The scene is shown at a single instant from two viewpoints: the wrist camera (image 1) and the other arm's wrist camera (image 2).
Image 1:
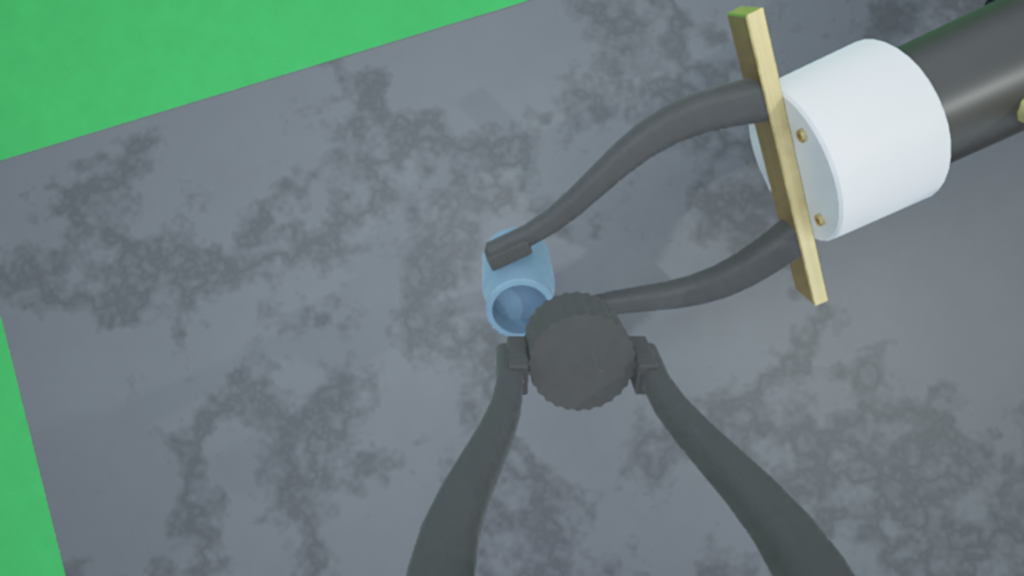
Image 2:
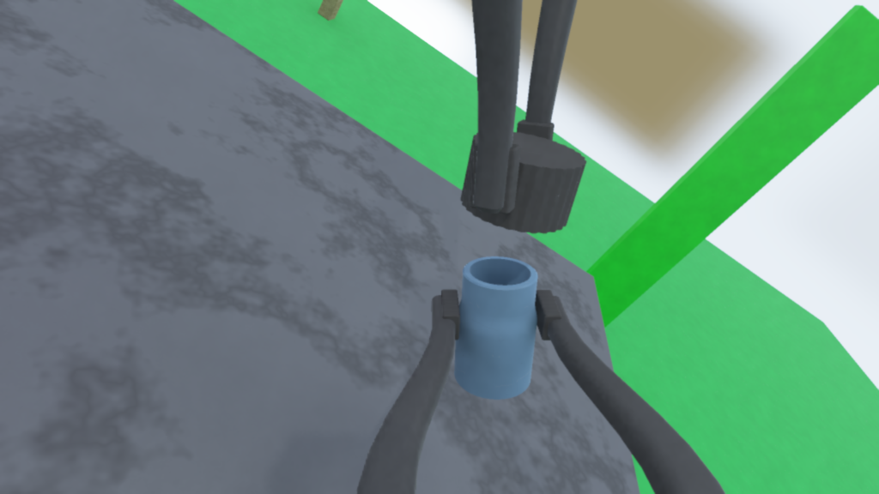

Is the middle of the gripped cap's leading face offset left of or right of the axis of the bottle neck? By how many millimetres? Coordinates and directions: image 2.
Right, 2.7 mm

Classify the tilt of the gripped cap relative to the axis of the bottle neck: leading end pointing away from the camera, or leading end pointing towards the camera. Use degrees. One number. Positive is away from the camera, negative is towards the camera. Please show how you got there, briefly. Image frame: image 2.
Leading end at (513, 208)
10 mm back along its center line: (521, 176)
If it were straight, that would be at (516, 175)
The difference has a component of 0.5 px towards the camera
At about 0.9 px/mm, that's 0.5 / 0.9 = 0.6 mm
Its tail end leans asin(0.6 / 10) = 3° that way, so its leading end points away from the camera
Answer: 3

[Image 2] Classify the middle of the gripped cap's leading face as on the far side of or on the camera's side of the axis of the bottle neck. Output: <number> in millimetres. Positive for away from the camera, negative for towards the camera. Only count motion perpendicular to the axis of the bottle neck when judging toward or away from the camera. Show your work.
Image 2: leading end at (513, 208), bottle neck at (500, 271)
Image 1: leading end at (573, 337), bottle neck at (520, 310)
Let g be the gap along the axis, d the offset away from image 2's camera, and s the offset to the right in image 2
s ≈ 2.7 mm
In image 2 it looks 18.9 mm out along the axis: 0.9 g + 0.43 d = 18.9
In image 1 it looks 16.2 mm across the axis (right is positive): -0.99 d - 0.17 s = 16.2
Solving: g = 29.0 mm, d = -16.8 mm
Answer: -16.8
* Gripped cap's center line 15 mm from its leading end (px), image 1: (580, 358)
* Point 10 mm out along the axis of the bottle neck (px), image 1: (521, 324)
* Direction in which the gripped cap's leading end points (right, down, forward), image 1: [-0.05, -0.34, 0.94]
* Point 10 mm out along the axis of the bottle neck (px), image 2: (502, 244)
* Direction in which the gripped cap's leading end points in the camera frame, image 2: [-0.17, 0.87, 0.46]
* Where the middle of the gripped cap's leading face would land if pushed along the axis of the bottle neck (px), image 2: (506, 294)
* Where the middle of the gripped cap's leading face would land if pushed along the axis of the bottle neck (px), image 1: (563, 293)

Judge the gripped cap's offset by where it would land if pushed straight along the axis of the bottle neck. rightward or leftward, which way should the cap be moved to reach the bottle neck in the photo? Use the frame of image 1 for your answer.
leftward

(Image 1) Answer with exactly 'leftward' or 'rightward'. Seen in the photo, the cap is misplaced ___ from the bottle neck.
rightward

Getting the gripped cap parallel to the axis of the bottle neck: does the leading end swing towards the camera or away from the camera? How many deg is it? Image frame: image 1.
Towards, 9°

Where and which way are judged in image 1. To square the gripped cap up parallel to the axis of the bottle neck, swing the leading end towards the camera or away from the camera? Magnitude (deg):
Towards, 9°
